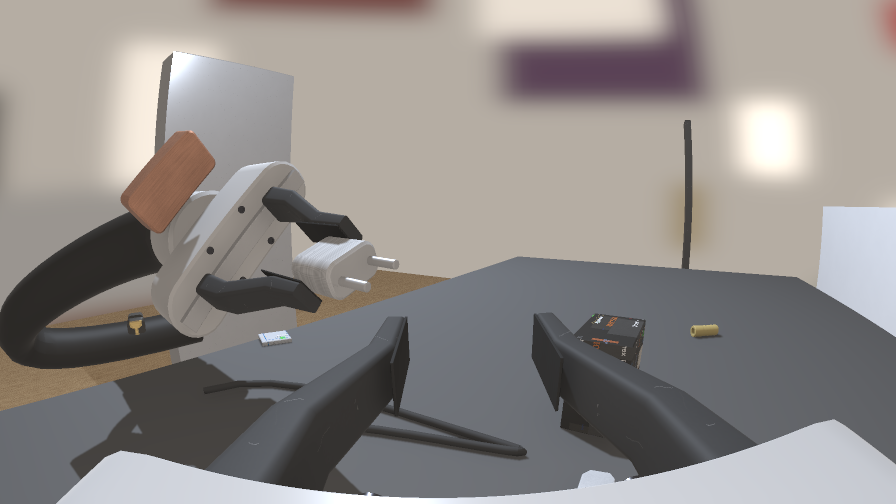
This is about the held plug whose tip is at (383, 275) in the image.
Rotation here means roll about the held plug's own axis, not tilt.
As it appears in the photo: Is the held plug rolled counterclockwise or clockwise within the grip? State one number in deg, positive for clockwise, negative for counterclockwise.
24
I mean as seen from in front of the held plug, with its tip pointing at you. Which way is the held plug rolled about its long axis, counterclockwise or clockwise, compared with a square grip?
clockwise
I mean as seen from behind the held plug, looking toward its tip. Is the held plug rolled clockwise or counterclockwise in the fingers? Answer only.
counterclockwise
